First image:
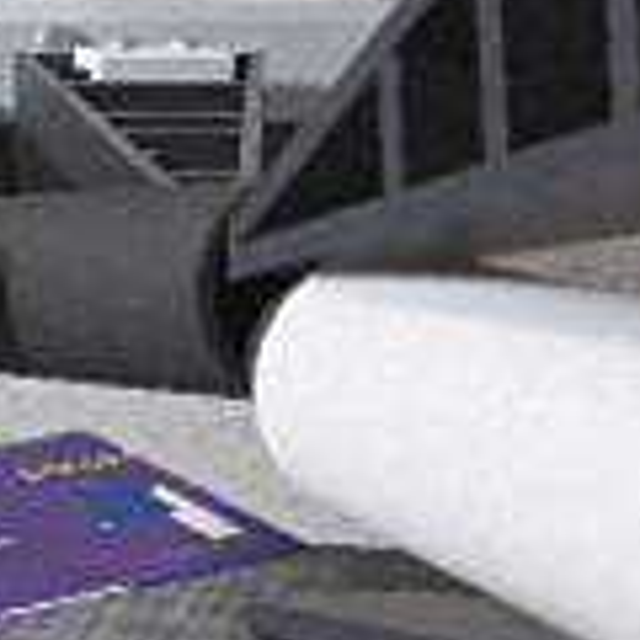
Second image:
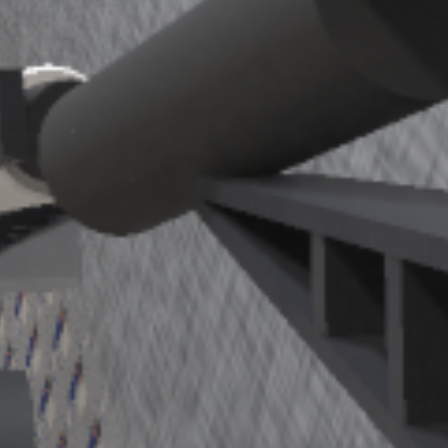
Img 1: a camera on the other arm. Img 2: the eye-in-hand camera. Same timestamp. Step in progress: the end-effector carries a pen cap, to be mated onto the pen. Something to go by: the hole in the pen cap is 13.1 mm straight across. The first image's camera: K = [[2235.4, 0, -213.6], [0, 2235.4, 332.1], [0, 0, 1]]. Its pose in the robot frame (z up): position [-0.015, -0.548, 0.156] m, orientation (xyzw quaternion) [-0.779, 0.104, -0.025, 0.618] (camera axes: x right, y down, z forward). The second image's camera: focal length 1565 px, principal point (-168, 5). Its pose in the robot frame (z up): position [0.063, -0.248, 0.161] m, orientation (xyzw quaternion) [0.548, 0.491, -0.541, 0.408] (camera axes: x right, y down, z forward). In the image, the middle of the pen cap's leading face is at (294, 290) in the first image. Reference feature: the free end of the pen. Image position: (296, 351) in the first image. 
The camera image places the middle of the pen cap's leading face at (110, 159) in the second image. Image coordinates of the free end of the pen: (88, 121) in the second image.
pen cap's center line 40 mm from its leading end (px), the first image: (41, 287)
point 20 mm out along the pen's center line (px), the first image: (185, 310)
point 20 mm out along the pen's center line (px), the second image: (155, 100)
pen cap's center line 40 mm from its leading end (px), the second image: (329, 38)
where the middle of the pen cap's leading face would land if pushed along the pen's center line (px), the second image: (71, 168)
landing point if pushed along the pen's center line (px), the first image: (373, 313)
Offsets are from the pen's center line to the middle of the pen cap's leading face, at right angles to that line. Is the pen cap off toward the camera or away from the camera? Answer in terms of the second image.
toward the camera
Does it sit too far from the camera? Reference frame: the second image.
No.
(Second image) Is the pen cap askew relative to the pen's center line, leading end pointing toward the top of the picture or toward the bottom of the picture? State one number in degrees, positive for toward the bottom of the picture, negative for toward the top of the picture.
7
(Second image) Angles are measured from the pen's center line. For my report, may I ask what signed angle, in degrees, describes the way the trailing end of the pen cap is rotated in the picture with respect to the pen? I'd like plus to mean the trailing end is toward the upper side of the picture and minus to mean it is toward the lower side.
+7°
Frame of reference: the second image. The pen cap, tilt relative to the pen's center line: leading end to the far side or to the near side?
near side
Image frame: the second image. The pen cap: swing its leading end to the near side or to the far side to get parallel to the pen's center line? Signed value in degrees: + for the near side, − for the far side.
-8
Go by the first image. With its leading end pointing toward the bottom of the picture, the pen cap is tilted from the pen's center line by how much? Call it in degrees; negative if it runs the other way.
-9
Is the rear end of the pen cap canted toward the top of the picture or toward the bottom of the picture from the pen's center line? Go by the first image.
down
